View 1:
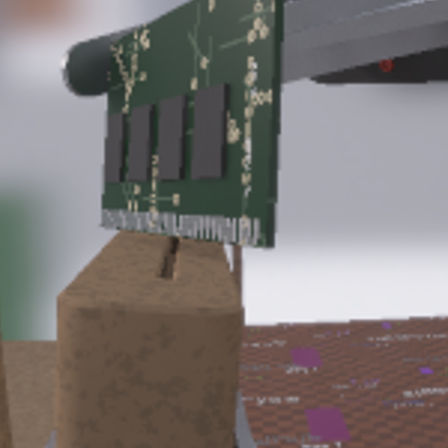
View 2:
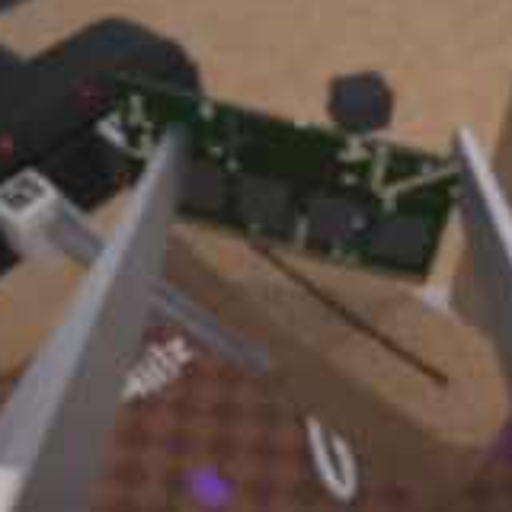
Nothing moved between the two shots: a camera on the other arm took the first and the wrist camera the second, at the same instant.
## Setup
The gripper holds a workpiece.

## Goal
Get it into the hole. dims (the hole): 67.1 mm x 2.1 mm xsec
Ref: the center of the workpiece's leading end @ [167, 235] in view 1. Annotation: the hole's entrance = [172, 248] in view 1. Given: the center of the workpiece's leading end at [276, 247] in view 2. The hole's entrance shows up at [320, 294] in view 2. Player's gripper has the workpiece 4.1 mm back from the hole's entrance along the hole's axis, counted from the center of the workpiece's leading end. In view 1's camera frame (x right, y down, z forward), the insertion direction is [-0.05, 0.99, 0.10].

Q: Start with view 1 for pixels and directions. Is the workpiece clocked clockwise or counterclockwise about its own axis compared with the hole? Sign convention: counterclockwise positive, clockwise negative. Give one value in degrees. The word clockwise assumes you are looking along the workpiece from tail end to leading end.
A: 27

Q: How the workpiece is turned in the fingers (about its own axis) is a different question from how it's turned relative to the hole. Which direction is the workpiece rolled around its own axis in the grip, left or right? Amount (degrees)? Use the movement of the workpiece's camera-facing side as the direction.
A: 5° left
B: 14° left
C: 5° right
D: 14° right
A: B

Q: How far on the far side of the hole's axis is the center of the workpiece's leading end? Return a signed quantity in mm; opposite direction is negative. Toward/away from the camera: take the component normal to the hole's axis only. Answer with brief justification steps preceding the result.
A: View 1: leading end at [167, 235], hole at [172, 248]
View 2: leading end at [276, 247], hole at [320, 294]
Let g be the gap along the axis, d the offset away from view 1's camera, and s the offset to the right in view 1
s ≈ -1.1 mm
In view 1 it looks 2.2 mm out along the axis: 0.99 g + 0.14 d = 2.2
In view 2 it looks -9.9 mm across the axis (right is positive): 0.78 d - 0.63 s = -9.9
Solving: g = 4.1 mm, d = -13.6 mm
So: -13.6

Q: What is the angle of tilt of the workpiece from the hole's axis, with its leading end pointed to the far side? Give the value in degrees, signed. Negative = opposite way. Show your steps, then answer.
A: If it were straight, the workpiece would be seen about 83° from end-on
It's seen about 88° from end-on
Its tail end leans 88 - 83 = 5° to the far side, so its leading end points to the near side
So: -5
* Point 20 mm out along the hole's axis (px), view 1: [177, 148]
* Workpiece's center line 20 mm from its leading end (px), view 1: [172, 125]
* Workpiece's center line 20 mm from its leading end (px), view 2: [279, 194]
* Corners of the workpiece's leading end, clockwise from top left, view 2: [143, 205], [420, 280], [419, 286], [140, 210]
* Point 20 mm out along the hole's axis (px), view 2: [322, 240]
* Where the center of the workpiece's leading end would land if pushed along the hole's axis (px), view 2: [277, 258]
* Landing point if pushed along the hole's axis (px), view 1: [166, 258]
